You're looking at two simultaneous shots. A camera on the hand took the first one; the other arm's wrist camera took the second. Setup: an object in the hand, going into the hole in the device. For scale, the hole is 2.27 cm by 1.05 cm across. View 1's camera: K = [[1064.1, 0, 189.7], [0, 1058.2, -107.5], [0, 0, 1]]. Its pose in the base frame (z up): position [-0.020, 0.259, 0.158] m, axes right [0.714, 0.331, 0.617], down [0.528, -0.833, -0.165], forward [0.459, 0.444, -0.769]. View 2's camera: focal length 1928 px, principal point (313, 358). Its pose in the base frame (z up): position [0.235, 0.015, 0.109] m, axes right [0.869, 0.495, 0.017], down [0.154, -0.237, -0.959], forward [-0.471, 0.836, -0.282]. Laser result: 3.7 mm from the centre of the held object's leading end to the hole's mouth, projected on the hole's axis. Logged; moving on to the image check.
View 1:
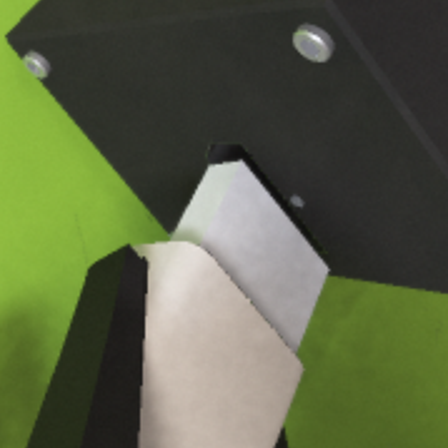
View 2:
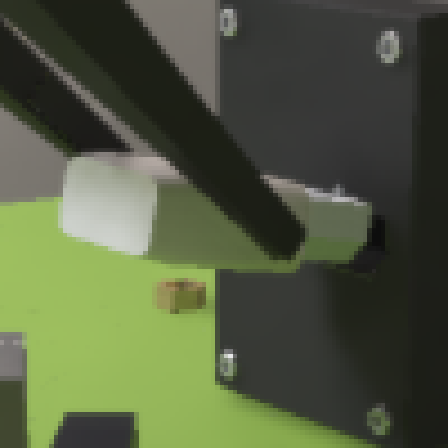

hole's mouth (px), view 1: (259, 196)
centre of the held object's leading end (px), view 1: (259, 217)
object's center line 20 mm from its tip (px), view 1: (202, 339)
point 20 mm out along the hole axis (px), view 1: (184, 310)
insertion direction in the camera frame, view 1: [0.55, -0.61, 0.57]
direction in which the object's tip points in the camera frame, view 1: [0.41, -0.58, 0.71]
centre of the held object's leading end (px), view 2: (322, 223)
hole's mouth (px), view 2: (339, 237)
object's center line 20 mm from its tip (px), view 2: (231, 215)
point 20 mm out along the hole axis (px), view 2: (247, 254)
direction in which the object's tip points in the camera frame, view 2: [0.73, 0.01, 0.68]
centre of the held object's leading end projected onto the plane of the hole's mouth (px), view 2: (339, 220)
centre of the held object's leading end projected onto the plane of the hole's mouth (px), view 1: (272, 197)

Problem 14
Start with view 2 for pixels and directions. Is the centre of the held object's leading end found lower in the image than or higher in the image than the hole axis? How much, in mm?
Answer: 3 mm higher

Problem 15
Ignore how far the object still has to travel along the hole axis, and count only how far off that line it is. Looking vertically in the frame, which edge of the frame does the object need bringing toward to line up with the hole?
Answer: The bottom edge

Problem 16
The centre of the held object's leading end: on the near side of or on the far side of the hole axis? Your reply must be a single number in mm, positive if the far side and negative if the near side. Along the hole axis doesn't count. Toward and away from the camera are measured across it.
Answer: -1

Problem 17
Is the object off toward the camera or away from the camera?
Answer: toward the camera

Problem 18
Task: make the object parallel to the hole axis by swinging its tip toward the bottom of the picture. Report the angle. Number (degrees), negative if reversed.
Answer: -10

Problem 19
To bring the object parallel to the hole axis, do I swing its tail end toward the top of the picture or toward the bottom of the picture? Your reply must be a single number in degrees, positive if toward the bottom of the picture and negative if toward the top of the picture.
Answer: 10

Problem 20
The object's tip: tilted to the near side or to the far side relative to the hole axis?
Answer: far side

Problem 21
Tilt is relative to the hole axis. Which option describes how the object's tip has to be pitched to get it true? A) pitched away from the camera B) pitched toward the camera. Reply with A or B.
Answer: B

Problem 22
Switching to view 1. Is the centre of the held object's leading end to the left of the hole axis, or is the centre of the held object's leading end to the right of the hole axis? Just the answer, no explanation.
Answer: right

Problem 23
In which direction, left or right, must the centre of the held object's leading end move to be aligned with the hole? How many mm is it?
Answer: 2 mm left
